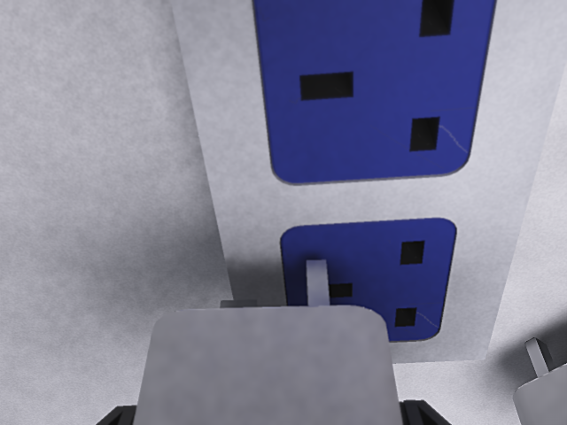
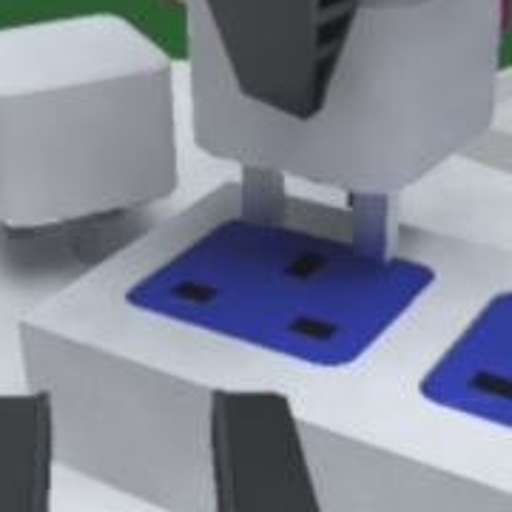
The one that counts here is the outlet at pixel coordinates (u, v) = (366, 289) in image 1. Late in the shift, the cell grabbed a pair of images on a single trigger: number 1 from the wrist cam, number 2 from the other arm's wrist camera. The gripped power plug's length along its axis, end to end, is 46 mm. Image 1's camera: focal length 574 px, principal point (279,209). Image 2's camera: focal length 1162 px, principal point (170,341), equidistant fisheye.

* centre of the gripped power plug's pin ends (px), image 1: (273,303)
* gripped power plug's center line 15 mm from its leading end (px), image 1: (272,361)
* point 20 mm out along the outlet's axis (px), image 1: (377,366)
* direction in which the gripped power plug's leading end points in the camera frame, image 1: [0.00, -0.66, 0.75]
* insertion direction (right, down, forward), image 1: [0.00, -0.66, 0.75]
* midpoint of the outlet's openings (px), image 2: (282,284)
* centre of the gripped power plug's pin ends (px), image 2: (345,218)
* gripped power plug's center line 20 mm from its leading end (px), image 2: (347,112)
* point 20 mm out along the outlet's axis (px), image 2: (282,171)
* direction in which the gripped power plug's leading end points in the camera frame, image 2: [0.05, 0.85, 0.53]
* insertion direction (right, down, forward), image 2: [0.05, 0.85, 0.53]
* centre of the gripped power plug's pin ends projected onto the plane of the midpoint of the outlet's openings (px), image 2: (345,234)
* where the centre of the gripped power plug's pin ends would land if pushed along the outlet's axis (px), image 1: (273,292)

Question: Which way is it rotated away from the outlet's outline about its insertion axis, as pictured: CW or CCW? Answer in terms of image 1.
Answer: CW

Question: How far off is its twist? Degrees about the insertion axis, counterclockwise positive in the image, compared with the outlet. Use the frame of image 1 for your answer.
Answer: -2
